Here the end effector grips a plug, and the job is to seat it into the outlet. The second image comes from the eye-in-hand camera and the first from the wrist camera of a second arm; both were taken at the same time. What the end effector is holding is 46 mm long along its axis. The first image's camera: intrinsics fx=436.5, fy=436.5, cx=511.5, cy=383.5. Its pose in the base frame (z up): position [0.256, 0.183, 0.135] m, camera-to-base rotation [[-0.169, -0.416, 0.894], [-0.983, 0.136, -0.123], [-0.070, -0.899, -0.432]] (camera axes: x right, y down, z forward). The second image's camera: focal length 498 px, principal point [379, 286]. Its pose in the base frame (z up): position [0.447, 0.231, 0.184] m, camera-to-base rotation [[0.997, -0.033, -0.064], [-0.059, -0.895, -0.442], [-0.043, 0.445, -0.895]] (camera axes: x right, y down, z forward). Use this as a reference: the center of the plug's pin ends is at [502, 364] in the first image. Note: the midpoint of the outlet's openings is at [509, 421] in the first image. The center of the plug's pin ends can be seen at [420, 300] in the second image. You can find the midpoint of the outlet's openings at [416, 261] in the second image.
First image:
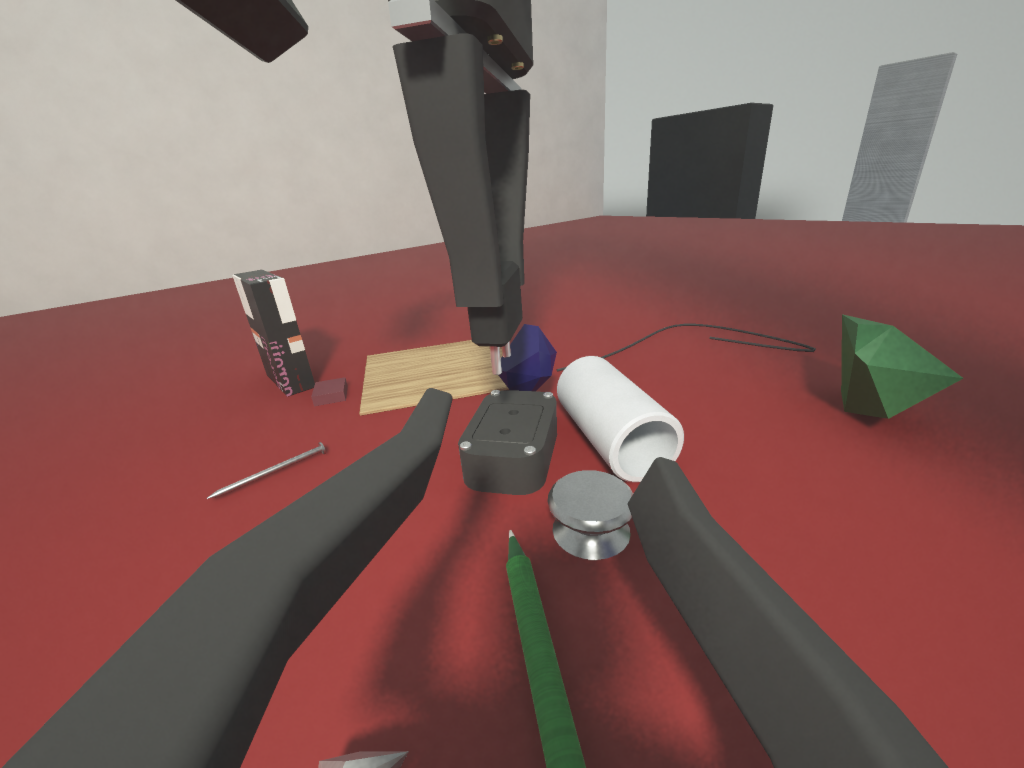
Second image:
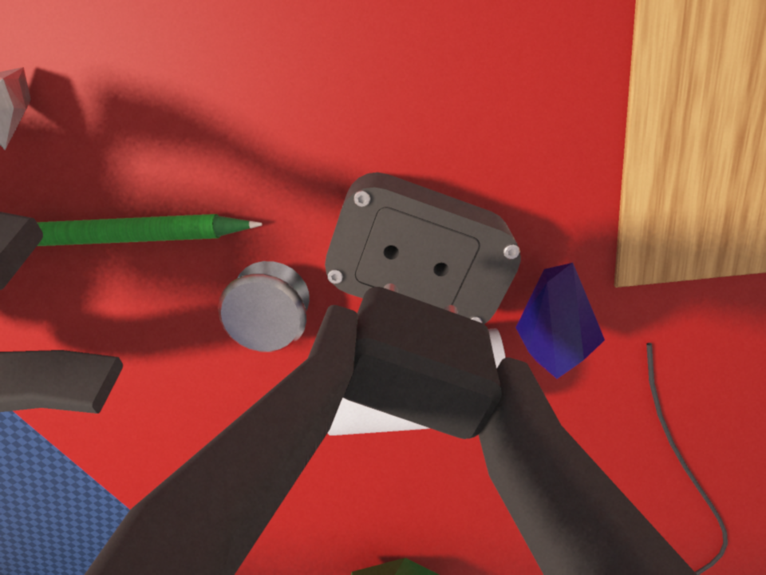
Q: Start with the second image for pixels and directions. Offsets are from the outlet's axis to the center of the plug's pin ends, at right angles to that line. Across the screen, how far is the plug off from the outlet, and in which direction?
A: 0.6 mm to the right
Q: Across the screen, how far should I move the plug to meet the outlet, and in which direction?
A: 0.6 mm to the left
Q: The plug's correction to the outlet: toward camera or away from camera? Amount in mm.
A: Away from camera, 1.2 mm.
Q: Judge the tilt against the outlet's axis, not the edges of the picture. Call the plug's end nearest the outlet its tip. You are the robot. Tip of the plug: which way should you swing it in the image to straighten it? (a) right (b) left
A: b
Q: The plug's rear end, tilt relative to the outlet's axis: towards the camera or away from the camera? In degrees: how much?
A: 1 degree towards
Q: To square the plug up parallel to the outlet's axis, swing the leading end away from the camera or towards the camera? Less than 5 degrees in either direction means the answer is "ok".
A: ok
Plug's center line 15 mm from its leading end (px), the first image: [499, 335]
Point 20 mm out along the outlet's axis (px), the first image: [506, 386]
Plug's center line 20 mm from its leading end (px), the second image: [419, 335]
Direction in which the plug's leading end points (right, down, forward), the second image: [0.09, -0.43, 0.90]
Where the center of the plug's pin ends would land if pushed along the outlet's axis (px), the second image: [417, 257]
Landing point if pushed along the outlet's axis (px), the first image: [507, 421]
